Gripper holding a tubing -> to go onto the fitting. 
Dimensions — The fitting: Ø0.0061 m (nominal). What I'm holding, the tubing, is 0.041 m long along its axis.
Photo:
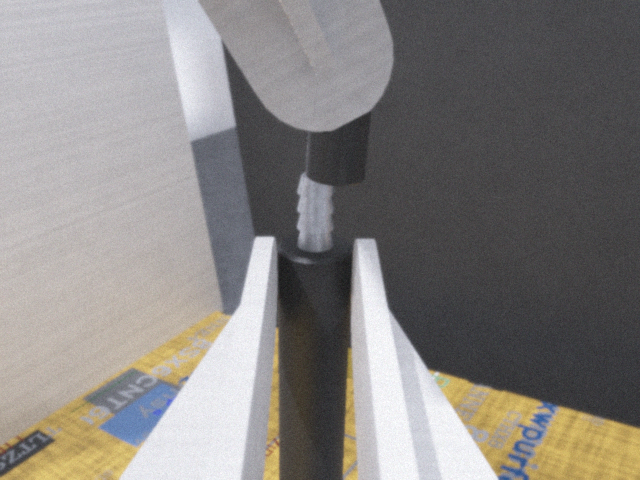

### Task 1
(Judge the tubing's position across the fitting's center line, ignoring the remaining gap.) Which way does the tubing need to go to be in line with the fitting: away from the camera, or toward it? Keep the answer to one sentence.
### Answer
It needs to go away from the camera.
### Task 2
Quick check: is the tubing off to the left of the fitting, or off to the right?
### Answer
It's off to the right.
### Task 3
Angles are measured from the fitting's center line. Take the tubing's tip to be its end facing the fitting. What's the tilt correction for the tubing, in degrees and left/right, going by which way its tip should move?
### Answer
2.7° right
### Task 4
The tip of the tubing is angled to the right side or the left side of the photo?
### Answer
It is angled to the left side.
